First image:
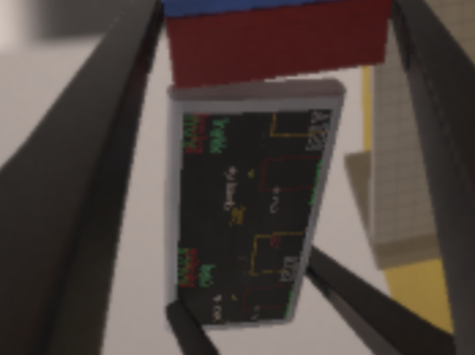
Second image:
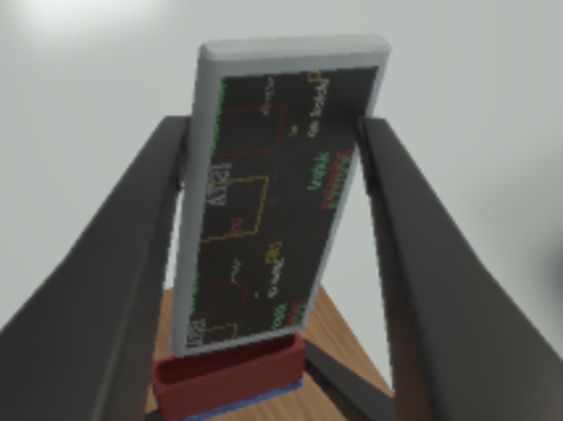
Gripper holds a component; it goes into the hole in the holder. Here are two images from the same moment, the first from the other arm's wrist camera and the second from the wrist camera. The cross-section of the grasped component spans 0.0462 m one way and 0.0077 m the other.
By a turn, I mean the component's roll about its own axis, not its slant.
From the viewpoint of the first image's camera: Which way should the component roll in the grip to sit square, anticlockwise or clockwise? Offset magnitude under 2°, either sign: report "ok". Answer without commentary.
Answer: Anticlockwise

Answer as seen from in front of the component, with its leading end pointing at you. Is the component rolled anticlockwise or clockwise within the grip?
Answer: Clockwise
